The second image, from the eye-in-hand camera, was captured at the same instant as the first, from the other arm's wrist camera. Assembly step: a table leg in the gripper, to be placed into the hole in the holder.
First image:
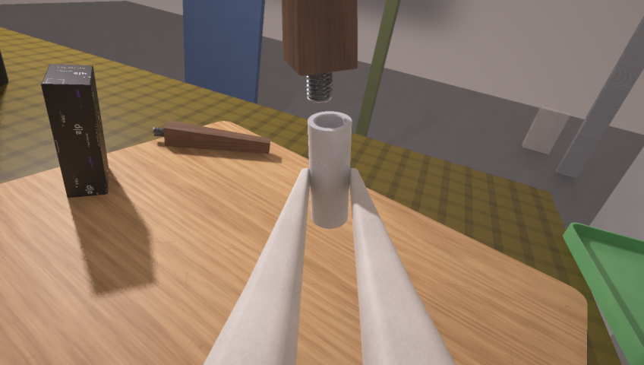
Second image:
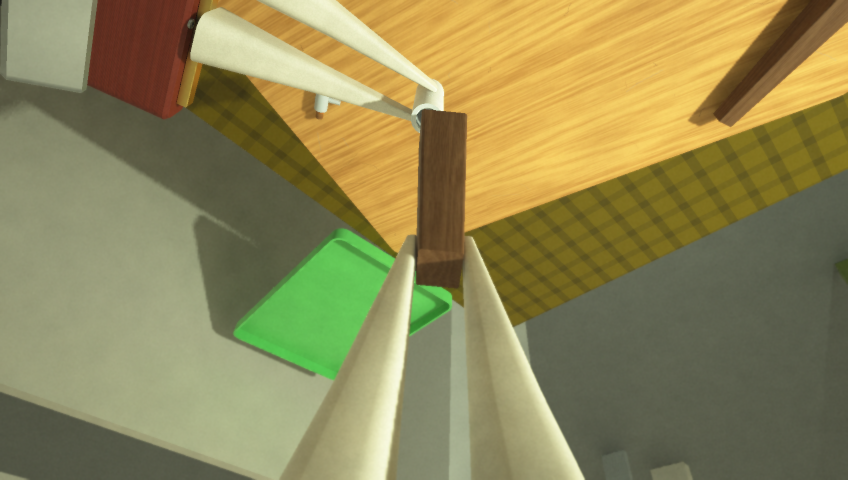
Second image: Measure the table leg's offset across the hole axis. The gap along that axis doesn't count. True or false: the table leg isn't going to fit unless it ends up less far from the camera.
False
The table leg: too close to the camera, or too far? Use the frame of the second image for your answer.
Too close
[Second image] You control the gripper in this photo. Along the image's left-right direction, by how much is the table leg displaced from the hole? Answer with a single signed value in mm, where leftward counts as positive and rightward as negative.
-8.1 mm
